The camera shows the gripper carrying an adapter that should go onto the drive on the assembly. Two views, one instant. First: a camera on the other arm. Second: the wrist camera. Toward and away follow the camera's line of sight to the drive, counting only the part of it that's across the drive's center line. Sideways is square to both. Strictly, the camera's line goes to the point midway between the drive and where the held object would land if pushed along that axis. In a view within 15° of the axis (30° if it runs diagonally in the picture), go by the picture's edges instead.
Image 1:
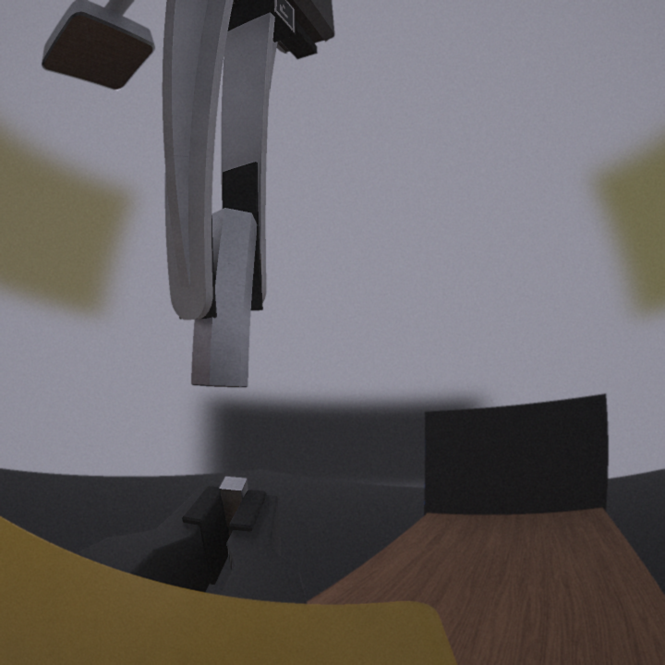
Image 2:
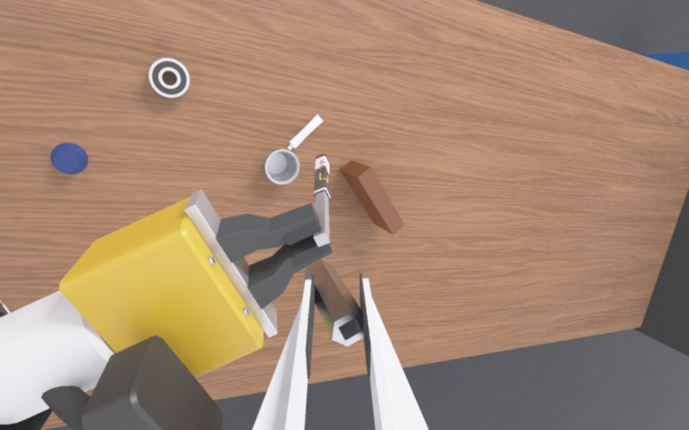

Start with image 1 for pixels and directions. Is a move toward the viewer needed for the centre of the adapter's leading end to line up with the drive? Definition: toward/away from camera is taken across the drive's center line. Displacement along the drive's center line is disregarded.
no
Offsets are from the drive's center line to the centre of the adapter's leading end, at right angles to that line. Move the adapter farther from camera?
Yes
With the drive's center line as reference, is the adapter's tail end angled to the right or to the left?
right
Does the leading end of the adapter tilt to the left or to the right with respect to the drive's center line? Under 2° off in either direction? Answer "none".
left
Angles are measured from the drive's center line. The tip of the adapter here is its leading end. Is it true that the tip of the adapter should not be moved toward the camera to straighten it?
Yes
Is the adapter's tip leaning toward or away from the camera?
It's leaning toward the camera.
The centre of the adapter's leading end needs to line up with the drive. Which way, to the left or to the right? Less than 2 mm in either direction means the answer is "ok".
ok
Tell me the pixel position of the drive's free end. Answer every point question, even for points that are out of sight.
(233, 483)
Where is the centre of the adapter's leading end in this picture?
(219, 386)
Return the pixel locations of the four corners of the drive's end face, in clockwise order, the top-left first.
(225, 476), (247, 478), (241, 490), (218, 488)
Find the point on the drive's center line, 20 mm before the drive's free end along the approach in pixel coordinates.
(224, 417)
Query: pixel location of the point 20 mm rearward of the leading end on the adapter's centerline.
(223, 304)
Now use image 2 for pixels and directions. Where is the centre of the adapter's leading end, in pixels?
(318, 273)
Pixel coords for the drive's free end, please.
(321, 239)
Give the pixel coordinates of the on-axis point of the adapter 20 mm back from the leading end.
(331, 295)
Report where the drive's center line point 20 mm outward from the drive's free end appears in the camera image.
(321, 261)
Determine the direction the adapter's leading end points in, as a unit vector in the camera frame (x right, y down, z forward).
[-0.31, -0.33, 0.89]
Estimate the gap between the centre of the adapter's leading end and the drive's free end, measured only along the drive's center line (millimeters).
29
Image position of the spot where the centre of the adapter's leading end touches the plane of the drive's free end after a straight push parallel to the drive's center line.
(319, 241)
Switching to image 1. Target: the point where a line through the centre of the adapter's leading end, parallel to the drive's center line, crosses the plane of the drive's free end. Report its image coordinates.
(232, 486)
